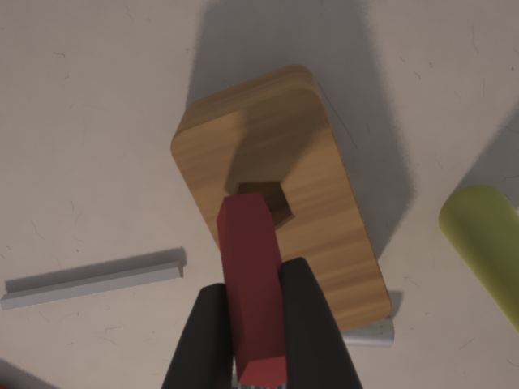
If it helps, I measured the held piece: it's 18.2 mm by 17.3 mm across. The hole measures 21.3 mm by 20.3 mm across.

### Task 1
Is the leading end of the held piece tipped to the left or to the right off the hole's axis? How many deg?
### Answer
left, 10°

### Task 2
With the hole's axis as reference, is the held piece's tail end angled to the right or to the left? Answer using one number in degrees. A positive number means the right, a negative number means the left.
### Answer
+10

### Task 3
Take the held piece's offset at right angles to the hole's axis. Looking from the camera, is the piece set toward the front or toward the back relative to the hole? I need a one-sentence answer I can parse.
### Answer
It is set toward the front.

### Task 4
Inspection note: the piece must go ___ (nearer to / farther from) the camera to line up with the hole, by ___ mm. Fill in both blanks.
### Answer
Farther from, 2.3 mm
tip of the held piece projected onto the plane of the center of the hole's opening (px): (243, 201)
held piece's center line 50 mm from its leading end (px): (269, 351)
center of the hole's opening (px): (261, 208)
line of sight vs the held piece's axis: 48°
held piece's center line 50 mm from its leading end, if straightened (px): (235, 310)
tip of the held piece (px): (243, 210)

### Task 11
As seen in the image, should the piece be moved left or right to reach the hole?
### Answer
Right

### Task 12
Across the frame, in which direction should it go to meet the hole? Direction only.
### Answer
right
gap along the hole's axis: 6.8 mm
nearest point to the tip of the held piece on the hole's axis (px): (260, 217)

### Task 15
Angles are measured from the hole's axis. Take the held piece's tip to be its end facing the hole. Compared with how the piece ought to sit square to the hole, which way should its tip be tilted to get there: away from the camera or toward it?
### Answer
Away from the camera
